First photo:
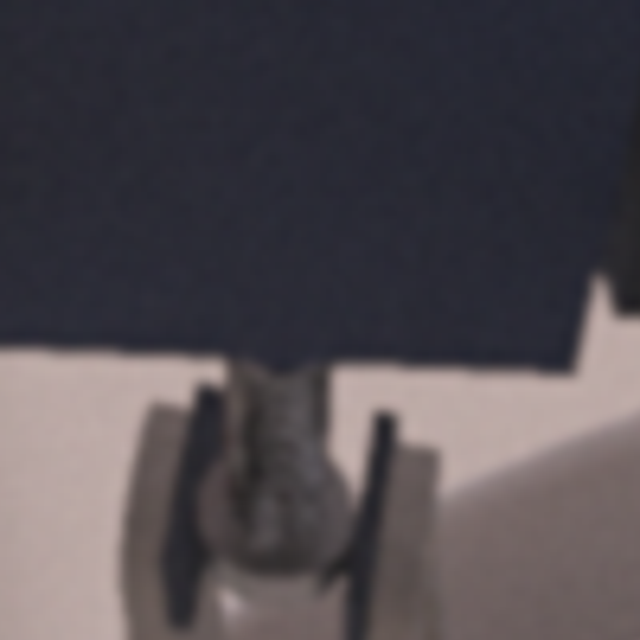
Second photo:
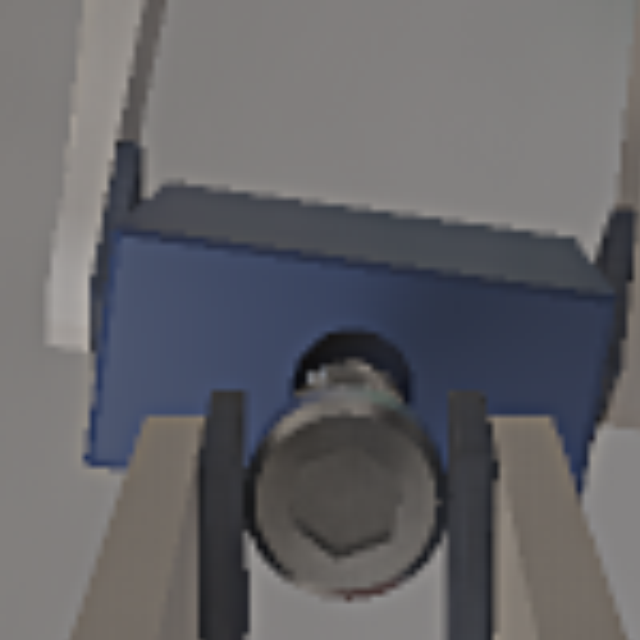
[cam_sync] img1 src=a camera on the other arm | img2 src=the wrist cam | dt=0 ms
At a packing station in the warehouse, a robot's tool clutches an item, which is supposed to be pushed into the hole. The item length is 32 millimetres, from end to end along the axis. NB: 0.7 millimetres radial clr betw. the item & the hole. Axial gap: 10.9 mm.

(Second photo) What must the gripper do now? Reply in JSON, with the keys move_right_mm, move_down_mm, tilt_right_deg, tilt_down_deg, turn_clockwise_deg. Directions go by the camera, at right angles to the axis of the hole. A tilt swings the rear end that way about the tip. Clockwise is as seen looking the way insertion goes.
{"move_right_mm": 0.0, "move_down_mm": 0.0, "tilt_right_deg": -1, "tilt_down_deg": 0, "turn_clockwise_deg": 0}
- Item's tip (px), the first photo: [279, 329]
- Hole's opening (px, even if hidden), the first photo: [283, 241]
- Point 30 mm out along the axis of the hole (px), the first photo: [275, 464]
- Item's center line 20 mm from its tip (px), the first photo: [277, 470]
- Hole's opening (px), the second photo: [352, 389]
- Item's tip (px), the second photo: [349, 413]
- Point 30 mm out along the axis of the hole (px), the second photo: [344, 463]
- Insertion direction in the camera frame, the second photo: [0.13, -0.18, 0.97]
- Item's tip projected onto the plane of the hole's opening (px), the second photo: [351, 389]
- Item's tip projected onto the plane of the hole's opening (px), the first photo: [282, 241]

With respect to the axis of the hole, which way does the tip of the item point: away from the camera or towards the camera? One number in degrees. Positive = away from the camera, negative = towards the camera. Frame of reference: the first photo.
0.1

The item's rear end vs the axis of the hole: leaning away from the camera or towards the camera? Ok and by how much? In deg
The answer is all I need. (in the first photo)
0.1 degrees towards
